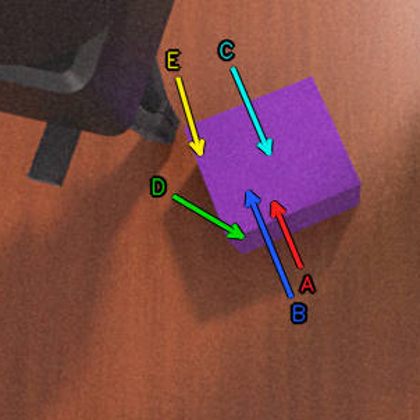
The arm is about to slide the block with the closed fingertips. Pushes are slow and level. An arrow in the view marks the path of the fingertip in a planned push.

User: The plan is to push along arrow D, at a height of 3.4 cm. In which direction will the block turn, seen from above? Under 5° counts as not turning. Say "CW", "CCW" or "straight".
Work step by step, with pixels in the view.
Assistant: The push goes from (174, 196) to (241, 236).
In the view, it goes mostly right.
The center of mass is at (276, 168). Projected to the push's height, it's at (273, 160).
The push's line passes below the center of mass.
Pushing right, below the center of mass, turns it counterclockwise.
Answer: CCW
